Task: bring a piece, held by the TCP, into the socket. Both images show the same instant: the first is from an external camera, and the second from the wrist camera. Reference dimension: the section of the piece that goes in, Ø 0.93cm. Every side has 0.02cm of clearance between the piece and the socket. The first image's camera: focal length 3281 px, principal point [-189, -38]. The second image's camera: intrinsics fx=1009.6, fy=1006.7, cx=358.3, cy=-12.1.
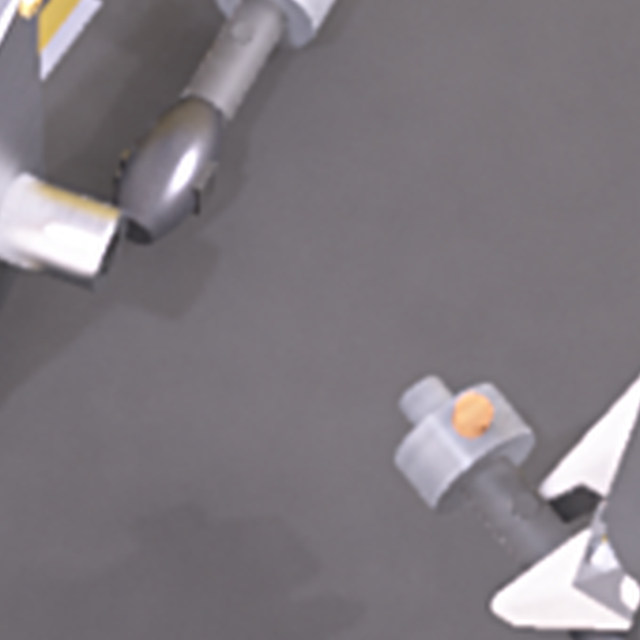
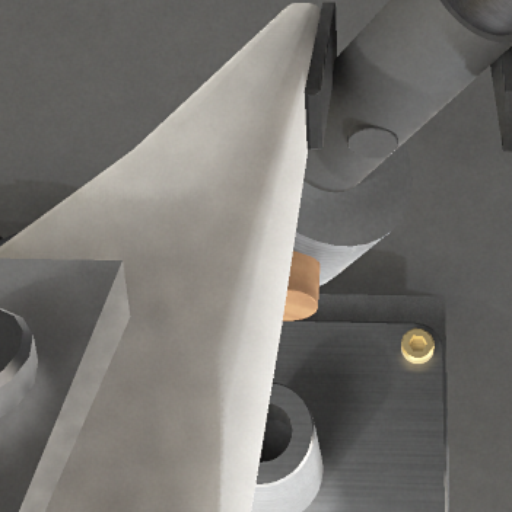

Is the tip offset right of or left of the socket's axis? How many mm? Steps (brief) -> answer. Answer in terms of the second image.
Tip at [242, 226], socket at [263, 432]
Gap along the axis ≈ 65.9 mm
Pushed straight in, it lands at [289, 407]
Its miss has a component of 31.4 px right
Scale that way ≈ 5.89 px/mm
Offset = 31.4 / 5.89 = 5.3 mm
Answer: Right, 5.3 mm
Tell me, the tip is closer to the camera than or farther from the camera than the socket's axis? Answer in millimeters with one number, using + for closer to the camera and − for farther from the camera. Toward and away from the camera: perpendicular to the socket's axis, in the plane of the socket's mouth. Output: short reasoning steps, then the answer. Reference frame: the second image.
The second image: tip at [242, 226], socket at [263, 432]
The first image: tip at [418, 392], socket at [111, 251]
Let g be the gap along the axis, d the offset away from the second image's camera, and s the offset to the right in the second image
s ≈ 5.3 mm
In the second image it looks 23.4 mm out along the axis: 0.32 g + 0.95 d - 0.04 s = 23.4
In the first image it looks 65.0 mm out along the axis: 0.98 g + 0.19 d - 0.02 s = 65.0
Solving: g = 65.9 mm, d = 2.6 mm
Answer: -2.6
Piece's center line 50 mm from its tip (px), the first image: [582, 594]
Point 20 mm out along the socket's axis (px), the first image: [205, 285]
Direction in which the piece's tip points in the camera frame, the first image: [-0.53, -0.70, 0.48]
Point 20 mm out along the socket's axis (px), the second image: [249, 390]
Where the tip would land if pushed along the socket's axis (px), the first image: [103, 278]
